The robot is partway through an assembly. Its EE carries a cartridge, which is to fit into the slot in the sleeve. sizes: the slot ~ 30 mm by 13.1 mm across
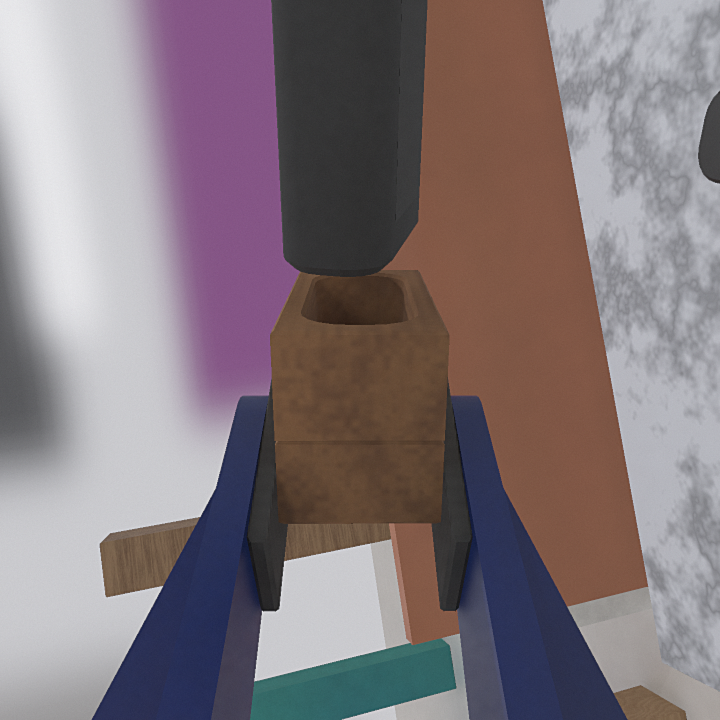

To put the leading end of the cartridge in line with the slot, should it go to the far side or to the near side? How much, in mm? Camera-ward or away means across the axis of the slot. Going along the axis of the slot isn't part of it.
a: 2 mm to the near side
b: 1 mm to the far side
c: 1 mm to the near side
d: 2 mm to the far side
d

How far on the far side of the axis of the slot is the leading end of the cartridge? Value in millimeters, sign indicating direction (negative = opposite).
-2

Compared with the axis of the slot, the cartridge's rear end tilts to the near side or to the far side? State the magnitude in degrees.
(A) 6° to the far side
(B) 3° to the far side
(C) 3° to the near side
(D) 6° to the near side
D

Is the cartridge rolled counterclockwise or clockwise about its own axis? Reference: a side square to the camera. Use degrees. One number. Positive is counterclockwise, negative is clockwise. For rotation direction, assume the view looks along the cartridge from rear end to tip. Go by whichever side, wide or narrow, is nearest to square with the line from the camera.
-13

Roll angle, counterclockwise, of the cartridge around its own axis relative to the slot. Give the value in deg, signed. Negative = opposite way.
-13
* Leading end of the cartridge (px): (358, 244)
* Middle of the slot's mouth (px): (359, 294)
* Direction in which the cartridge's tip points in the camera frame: [-0.01, 0.91, 0.42]
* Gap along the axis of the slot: 7 mm
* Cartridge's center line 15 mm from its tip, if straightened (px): (357, 117)
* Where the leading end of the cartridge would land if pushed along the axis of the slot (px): (358, 298)
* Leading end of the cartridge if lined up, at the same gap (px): (359, 242)
